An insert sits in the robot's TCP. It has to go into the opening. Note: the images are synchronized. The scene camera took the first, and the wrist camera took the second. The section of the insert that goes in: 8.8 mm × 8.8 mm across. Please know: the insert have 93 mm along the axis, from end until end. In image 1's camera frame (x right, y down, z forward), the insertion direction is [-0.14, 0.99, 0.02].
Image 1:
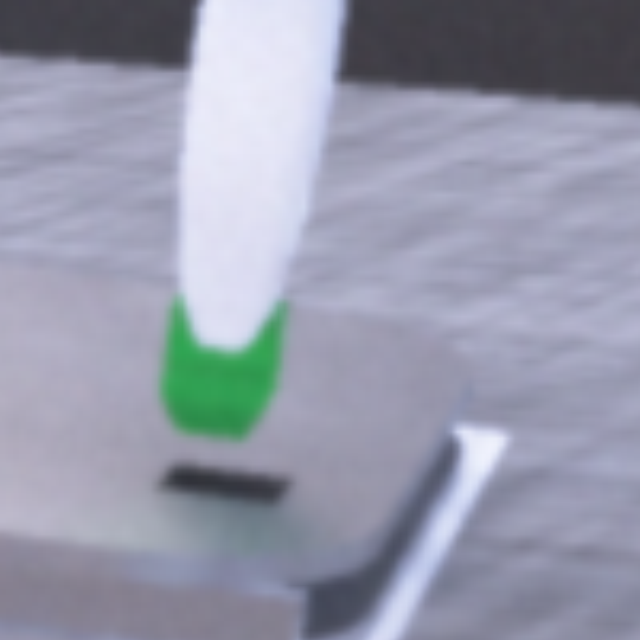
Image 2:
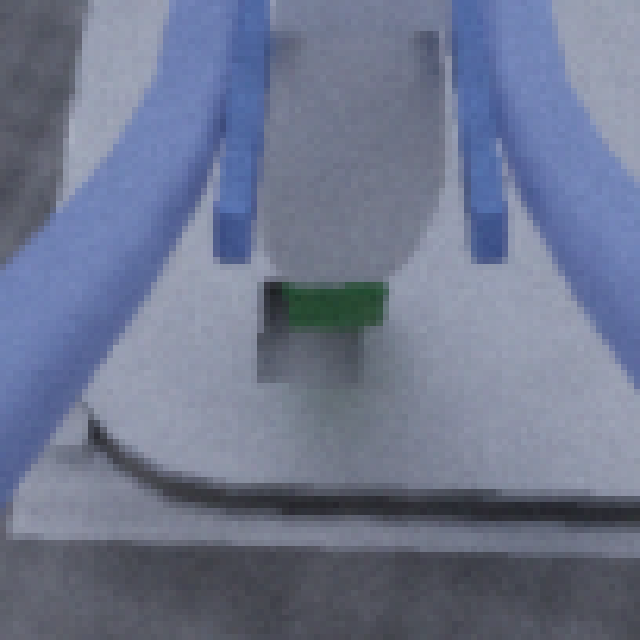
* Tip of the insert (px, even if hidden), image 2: (332, 296)
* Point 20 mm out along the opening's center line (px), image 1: (258, 238)
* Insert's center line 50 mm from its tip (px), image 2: (357, 12)
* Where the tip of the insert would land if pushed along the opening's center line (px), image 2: (331, 313)
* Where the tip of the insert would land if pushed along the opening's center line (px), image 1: (207, 475)

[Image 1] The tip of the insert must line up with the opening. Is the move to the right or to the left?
Right

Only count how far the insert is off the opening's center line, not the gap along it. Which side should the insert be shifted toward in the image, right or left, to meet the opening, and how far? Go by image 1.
Right, 2 mm
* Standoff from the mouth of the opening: 4 mm
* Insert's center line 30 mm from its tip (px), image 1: (265, 63)
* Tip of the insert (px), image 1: (213, 430)

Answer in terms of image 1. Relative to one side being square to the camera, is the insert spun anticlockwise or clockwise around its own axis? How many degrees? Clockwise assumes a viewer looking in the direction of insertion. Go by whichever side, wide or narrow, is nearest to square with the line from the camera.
Can't tell exactly from this view: probably between 17.0° clockwise and 10.0° anticlockwise. A closer look or another angle would help.
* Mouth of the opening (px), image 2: (310, 331)
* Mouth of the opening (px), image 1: (225, 483)
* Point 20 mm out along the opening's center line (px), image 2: (311, 235)

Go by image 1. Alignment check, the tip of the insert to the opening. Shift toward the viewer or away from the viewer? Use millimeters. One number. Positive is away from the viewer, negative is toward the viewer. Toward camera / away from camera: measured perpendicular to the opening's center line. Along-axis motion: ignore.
-2

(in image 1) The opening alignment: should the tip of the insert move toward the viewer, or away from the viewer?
Toward

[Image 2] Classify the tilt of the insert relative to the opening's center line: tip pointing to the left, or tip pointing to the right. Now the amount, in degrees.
Left, 1.4°
